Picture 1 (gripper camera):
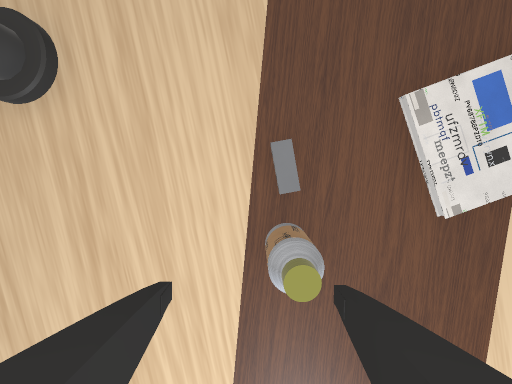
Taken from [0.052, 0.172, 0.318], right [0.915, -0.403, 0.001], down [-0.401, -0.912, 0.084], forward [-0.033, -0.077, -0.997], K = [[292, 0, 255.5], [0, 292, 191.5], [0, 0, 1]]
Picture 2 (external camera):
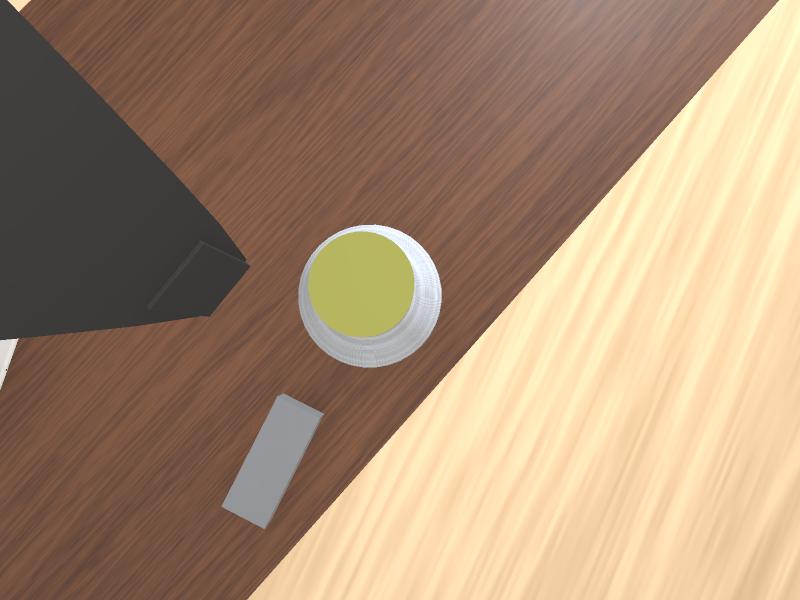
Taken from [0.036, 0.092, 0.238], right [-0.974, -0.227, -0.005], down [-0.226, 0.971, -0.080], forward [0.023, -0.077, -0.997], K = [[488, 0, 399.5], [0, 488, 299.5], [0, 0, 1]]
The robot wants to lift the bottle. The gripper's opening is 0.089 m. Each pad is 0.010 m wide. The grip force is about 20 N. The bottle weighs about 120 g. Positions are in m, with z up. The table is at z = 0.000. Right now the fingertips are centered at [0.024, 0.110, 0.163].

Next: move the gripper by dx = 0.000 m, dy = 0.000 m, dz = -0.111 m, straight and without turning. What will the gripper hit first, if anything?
The bottle
